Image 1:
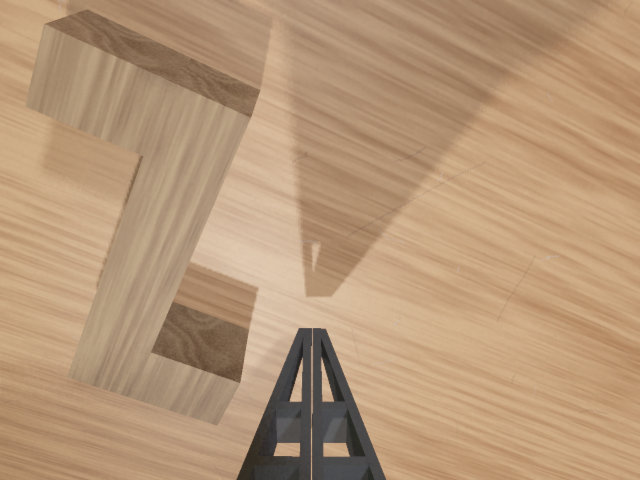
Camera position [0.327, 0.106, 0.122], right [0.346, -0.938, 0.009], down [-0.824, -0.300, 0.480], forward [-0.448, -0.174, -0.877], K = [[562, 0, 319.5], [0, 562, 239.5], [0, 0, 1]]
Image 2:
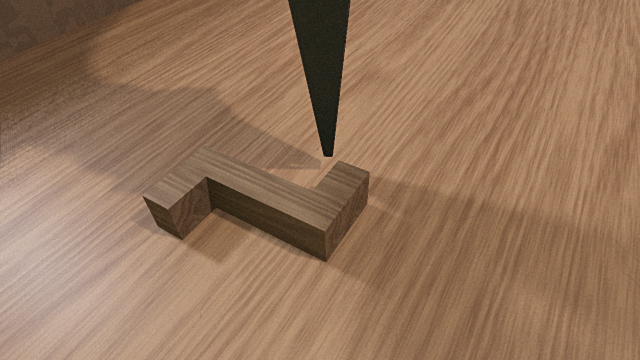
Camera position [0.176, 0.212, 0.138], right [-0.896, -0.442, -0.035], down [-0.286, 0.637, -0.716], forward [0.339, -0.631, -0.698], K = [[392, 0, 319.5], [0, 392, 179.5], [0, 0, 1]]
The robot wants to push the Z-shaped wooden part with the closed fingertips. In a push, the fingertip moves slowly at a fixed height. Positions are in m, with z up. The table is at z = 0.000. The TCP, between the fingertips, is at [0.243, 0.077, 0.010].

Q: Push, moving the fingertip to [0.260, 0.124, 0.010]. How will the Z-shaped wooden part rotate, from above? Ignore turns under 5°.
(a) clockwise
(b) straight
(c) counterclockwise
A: b

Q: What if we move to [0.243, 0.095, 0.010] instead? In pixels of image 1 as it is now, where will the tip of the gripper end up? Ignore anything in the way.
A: [240, 314]

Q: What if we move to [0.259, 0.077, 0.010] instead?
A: [335, 284]

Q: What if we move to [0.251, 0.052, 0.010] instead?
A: [415, 338]
